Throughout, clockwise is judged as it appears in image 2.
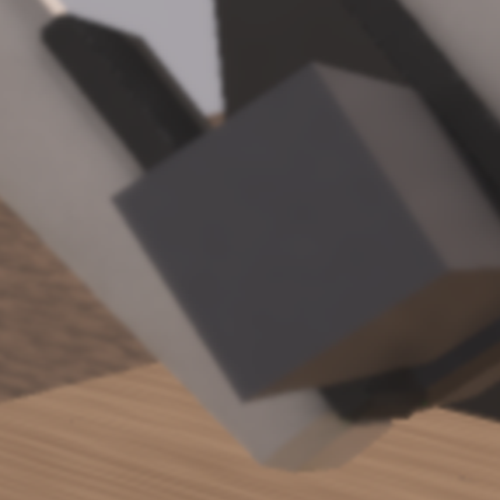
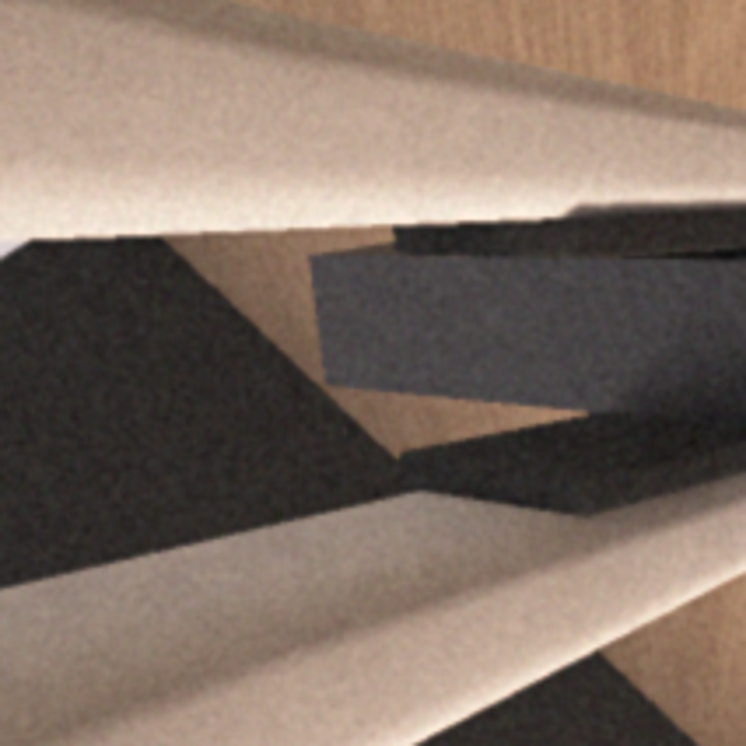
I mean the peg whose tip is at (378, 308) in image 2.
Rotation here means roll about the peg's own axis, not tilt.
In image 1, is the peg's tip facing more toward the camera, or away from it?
toward

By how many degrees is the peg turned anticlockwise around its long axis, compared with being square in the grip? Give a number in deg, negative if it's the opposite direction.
6

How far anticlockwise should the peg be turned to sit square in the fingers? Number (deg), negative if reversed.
-6
